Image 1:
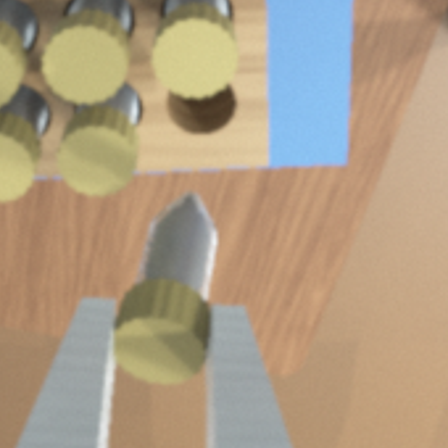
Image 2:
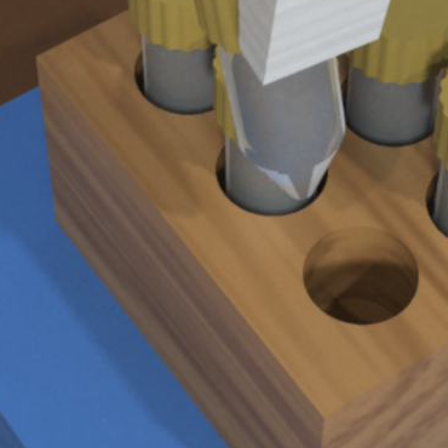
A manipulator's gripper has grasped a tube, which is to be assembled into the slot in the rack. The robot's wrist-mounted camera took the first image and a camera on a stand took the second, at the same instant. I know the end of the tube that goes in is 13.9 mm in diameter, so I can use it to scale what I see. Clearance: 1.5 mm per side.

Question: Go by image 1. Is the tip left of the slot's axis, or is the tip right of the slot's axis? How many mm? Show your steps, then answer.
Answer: Tip at (191,197), slot at (201,103)
Gap along the axis ≈ 26.4 mm
Pushed straight in, it lands at (192,140)
Its miss has a component of 8.1 px left
Scale that way ≈ 4.17 px/mm
Offset = 8.1 / 4.17 = 1.9 mm
Final answer: 1.9 mm left

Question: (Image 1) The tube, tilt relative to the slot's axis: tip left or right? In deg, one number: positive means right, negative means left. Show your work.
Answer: Tip at (191,197)
30 mm back along its center line: (170,291)
If it were straight, that would be at (189,281)
The difference has a component of 18.9 px left
At about 5.28 px/mm, that's 18.9 / 5.28 = 3.6 mm
Its tail end leans asin(3.6 / 30) = 7° that way, so its tip points right
Final answer: +7

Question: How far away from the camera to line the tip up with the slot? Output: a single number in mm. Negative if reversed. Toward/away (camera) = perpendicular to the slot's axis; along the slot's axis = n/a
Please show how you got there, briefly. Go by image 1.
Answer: Image 1: tip at (191,197), slot at (201,103)
Image 2: tip at (301,189), slot at (360,274)
Let g be the gap along the axis, d the offset away from image 1's camera, and s the offset to the right in image 1
s ≈ -2.0 mm
In image 1 it looks 20.3 mm out along the axis: 0.43 g + 0.9 d + 0.01 s = 20.3
In image 2 it looks 10.4 mm out along the axis: 0.53 g - 0.51 d - 0.67 s = 10.4
Solving: g = 26.6 mm, d = 9.9 mm
Final answer: -9.9

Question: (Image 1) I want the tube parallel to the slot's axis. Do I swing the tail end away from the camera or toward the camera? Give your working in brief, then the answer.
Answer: Tip at (191,197)
30 mm back along its center line: (170,291)
If it were straight, that would be at (189,281)
The difference has a component of 10.9 px away from the camera
At about 4.18 px/mm, that's 10.9 / 4.18 = 2.6 mm
Its tail end leans asin(2.6 / 30) = 5° that way, so its tip points toward the camera
Final answer: toward

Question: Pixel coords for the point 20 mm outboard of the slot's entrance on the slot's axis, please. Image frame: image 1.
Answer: (201,143)

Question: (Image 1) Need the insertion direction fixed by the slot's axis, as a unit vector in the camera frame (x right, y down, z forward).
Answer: [-0.07, -0.58, 0.81]

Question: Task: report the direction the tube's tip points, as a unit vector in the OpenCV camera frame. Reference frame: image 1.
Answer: [0.06, -0.65, 0.76]

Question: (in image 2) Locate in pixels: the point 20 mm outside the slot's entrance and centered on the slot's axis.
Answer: (369,196)

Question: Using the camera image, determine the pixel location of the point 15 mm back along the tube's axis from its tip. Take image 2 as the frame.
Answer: (288,116)

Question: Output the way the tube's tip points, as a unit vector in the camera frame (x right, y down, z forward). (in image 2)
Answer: [0.10, 0.61, 0.79]

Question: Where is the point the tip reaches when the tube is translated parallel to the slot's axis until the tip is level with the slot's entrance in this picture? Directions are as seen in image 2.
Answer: (295,294)

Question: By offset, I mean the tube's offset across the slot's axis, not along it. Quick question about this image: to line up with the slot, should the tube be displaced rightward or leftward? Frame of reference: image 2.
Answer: It should be displaced rightward.

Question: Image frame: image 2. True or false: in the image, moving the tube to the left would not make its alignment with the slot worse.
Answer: False
